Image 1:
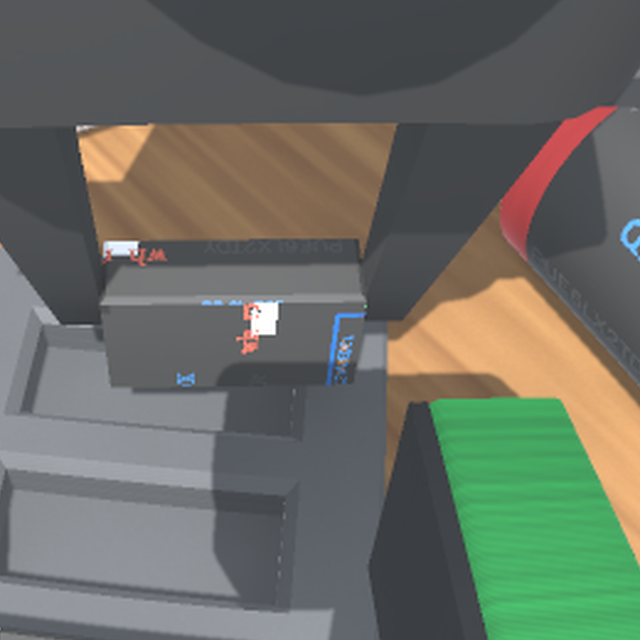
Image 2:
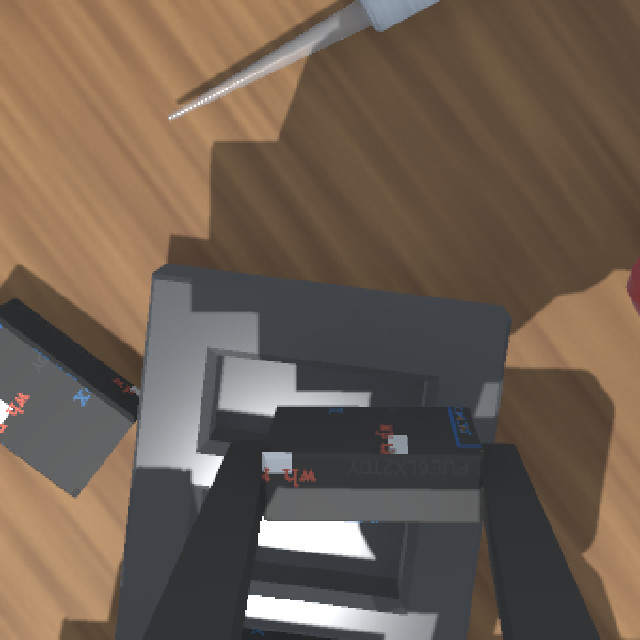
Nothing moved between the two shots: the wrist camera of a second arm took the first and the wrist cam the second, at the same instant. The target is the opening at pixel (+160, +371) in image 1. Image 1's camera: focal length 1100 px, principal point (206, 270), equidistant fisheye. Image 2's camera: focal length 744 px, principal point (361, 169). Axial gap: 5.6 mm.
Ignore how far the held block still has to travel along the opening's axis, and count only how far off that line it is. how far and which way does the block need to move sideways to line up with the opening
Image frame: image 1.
11.5 mm left
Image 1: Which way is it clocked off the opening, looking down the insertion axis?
Counterclockwise
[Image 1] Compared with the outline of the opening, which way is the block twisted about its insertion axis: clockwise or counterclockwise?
It's twisted counterclockwise.
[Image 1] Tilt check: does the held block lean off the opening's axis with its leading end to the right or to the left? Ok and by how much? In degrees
0.0°
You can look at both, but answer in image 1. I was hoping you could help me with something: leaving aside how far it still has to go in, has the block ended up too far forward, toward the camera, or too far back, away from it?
forward
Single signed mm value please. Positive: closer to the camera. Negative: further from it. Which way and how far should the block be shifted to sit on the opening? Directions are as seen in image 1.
-1.8
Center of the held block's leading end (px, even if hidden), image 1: (231, 357)
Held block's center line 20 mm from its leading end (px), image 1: (232, 275)
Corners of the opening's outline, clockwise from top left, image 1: (40, 316), (298, 337), (290, 430), (18, 405)
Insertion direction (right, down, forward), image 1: [0.01, 0.66, 0.75]
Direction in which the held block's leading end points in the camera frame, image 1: [0.01, 0.66, 0.75]
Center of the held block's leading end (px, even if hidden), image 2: (372, 434)
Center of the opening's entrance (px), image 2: (316, 414)
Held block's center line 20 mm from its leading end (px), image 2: (372, 484)
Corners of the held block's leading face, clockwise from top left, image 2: (281, 407), (464, 409), (463, 461), (282, 459)
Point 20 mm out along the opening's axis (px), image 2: (308, 459)
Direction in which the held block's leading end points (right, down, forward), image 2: [0.02, -0.08, 1.00]
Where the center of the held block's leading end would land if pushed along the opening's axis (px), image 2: (372, 422)
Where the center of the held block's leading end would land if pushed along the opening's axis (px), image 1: (230, 378)
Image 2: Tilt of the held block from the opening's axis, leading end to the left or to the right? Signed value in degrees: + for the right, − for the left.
0.0
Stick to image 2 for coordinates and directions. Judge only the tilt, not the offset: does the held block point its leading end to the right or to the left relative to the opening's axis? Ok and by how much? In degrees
0.0°
